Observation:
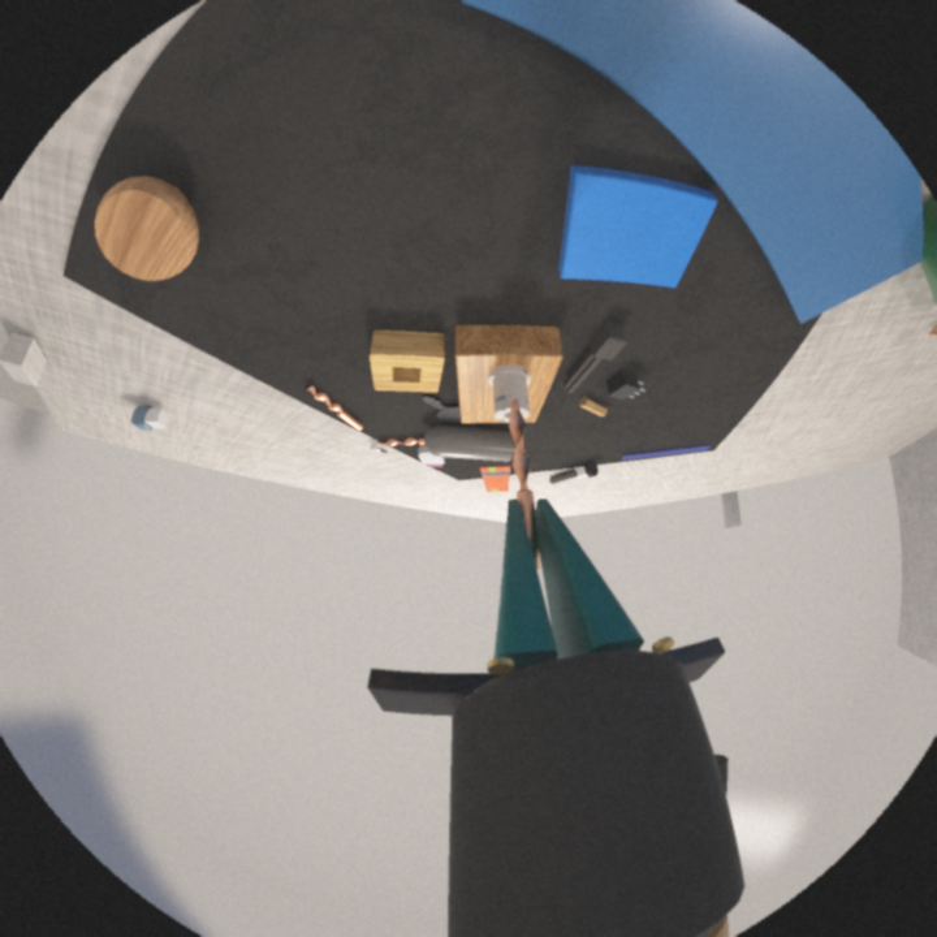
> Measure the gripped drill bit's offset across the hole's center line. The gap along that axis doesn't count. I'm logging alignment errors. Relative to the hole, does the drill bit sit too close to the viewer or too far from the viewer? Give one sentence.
It sits too close to the viewer.

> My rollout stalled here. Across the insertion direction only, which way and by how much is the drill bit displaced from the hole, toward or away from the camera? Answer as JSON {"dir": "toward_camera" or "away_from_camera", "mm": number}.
{"dir": "toward_camera", "mm": 14.0}

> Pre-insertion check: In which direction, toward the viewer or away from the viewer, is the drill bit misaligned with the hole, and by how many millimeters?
Toward the viewer, 14.0 mm

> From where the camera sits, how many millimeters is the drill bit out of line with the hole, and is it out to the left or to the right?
1.7 mm, to the right

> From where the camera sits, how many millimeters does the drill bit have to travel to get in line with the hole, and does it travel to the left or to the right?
1.7 mm, to the left

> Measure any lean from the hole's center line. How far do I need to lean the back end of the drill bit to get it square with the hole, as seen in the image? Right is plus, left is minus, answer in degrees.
-2.5°
